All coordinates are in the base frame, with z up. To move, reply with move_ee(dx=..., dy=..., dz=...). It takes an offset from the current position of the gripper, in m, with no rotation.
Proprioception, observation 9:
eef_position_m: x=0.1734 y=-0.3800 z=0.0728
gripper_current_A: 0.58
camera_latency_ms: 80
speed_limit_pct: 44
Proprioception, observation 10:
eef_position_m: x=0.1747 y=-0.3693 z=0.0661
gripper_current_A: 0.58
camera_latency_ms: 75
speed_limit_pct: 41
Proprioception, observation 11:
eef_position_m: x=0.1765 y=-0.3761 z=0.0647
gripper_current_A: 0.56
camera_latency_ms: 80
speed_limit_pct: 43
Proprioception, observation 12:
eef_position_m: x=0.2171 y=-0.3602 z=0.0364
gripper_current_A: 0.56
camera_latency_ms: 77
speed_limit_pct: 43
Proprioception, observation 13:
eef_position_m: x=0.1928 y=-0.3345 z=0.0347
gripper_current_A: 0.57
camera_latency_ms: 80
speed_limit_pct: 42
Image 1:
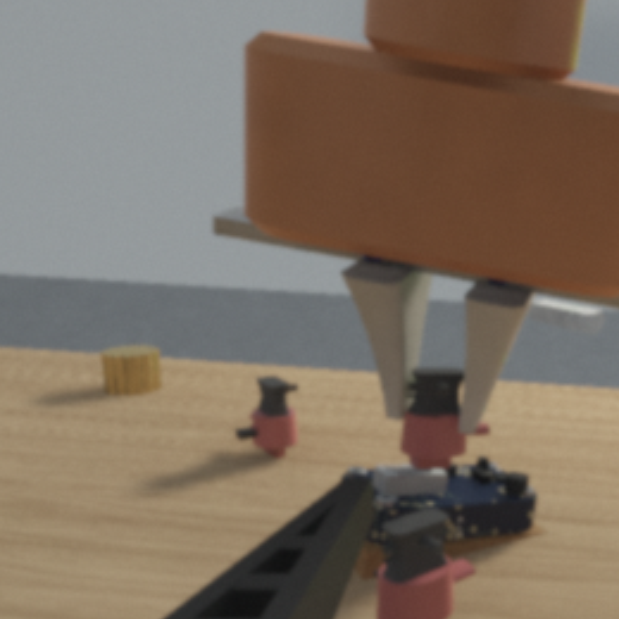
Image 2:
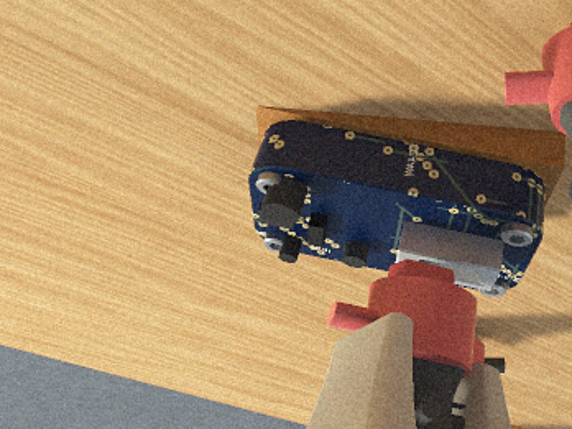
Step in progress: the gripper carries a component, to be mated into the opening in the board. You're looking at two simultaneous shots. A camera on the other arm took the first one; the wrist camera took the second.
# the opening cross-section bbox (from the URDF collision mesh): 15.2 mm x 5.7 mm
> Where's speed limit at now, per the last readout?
42%
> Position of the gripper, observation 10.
x=0.1747 y=-0.3693 z=0.0661
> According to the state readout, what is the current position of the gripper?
x=0.1928 y=-0.3345 z=0.0347
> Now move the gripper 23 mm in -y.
move_ee(dx=0.0000, dy=-0.0230, dz=0.0000)
